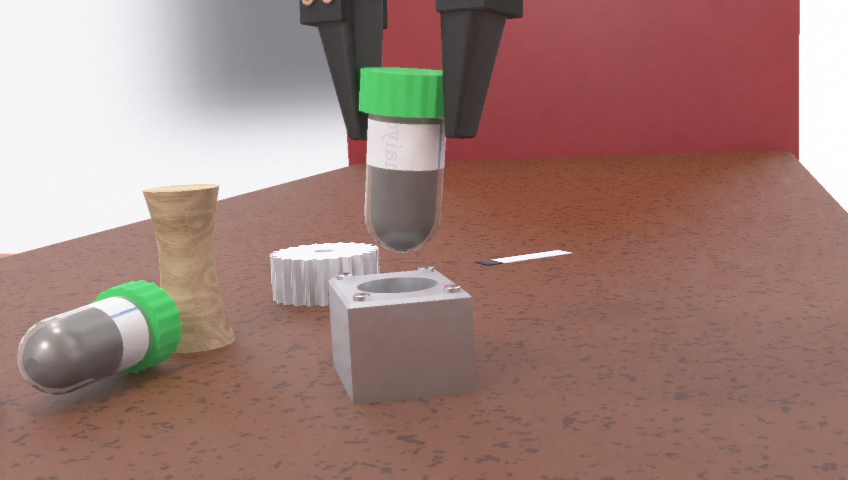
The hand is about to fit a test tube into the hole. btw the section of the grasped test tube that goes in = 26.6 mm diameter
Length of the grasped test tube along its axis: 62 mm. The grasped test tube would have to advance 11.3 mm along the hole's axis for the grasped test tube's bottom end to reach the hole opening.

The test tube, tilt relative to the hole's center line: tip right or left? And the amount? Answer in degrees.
6° left
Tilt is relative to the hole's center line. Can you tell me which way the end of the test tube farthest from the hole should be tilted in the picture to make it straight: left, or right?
Left
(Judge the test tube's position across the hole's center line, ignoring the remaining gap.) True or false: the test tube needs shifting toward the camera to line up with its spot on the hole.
True
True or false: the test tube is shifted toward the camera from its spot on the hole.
False
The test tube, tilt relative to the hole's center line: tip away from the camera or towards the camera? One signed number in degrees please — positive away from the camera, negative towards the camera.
5
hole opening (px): (397, 284)
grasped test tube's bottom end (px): (401, 250)
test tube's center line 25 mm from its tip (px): (404, 180)
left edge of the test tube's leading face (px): (393, 250)
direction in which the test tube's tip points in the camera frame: [-0.05, 0.97, 0.22]
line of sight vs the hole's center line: 79°
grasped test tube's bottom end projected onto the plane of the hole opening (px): (402, 282)
